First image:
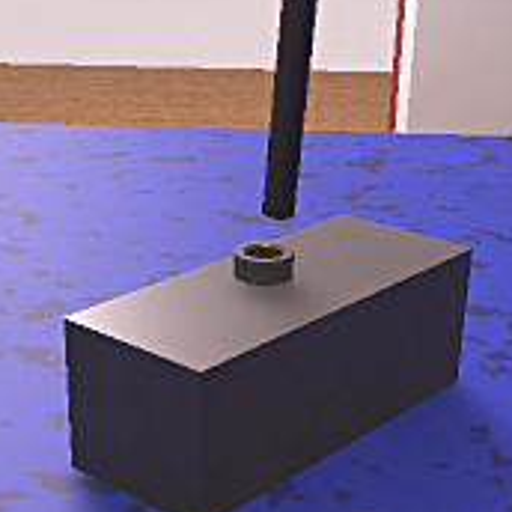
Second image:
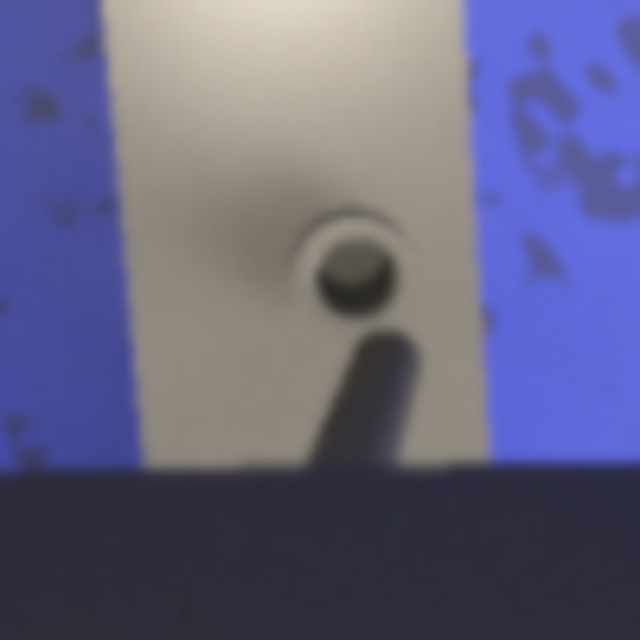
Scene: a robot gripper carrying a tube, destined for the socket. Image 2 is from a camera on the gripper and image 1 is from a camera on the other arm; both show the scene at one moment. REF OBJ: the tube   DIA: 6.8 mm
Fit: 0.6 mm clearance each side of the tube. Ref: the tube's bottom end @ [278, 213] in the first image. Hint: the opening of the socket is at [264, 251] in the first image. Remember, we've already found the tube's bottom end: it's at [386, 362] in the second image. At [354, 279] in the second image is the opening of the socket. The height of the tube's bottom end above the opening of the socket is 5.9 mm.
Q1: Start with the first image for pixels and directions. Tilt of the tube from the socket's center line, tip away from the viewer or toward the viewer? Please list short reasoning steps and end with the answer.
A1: If it were straight, the tube would be seen about 72° from end-on
It's seen about 67° from end-on
Its back end leans 72 - 67 = 5° toward the viewer, so its tip points away from the viewer
Answer: Away
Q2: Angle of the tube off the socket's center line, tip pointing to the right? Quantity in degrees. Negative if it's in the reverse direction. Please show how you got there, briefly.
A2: Tip at [278, 213]
30 mm back along its center line: [292, 68]
If it were straight, that would be at [283, 64]
The difference has a component of 9.2 px to the right
At about 5.15 px/mm, that's 9.2 / 5.15 = 1.8 mm
Its back end leans asin(1.8 / 30) = 3° that way, so its tip points to the left
Answer: -3
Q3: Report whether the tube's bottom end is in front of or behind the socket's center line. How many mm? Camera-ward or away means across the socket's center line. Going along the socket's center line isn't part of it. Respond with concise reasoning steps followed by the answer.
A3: Tip at [278, 213], socket at [264, 251]
Gap along the axis ≈ 5.9 mm
Pushed straight in, it lands at [277, 240]
Its miss has a component of 11.2 px away from the viewer
Scale that way ≈ 1.6 px/mm
Offset = 11.2 / 1.6 = 7.0 mm
Answer: Behind, 7.0 mm
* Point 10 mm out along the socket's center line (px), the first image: [265, 203]
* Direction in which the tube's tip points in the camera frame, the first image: [-0.06, 0.82, 0.57]
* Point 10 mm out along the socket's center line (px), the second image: [357, 301]
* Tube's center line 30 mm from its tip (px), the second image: [360, 440]
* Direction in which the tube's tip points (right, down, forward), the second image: [0.12, -0.12, 0.99]
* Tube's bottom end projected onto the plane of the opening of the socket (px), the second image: [383, 348]
